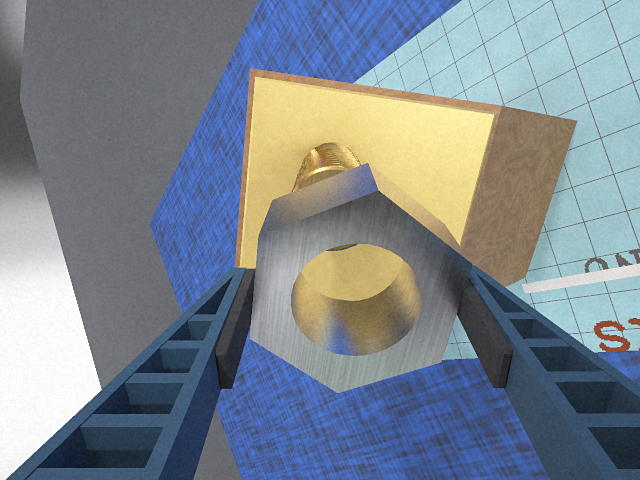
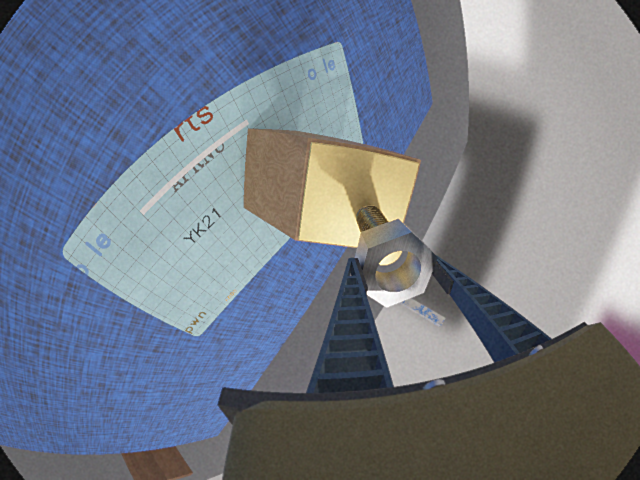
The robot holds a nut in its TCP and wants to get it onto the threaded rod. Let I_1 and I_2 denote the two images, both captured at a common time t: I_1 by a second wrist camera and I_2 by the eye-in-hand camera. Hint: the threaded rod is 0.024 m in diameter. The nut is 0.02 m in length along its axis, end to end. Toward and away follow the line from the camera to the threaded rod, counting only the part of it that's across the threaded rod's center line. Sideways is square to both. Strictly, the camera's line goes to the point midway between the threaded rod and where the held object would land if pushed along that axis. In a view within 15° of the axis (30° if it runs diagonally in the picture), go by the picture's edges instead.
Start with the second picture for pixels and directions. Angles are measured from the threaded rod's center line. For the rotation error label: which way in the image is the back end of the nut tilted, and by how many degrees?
Right, 2°
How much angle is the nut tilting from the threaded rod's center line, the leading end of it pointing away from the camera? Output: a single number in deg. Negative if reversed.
4
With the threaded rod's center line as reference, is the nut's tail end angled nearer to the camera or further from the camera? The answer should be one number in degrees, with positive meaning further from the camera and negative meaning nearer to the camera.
-4
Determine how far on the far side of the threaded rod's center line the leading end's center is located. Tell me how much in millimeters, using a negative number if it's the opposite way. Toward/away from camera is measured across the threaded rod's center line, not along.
-7.8
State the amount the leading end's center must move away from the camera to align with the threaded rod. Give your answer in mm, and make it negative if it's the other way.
7.8
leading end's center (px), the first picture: [350, 255]
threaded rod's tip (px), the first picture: [332, 210]
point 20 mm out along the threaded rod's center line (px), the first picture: [333, 235]
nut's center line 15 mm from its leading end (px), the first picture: [354, 288]
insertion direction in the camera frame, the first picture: [0.02, -0.33, 0.94]
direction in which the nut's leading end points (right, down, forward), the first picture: [0.02, -0.40, 0.92]
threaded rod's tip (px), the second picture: [386, 250]
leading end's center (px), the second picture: [388, 254]
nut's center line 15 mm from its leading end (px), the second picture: [395, 267]
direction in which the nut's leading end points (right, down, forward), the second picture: [-0.02, -0.40, 0.92]
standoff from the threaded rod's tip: 15.2 mm
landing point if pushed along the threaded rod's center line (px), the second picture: [381, 241]
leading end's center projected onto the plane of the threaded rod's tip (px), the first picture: [347, 235]
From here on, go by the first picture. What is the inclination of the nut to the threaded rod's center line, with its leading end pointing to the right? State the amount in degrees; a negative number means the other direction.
0
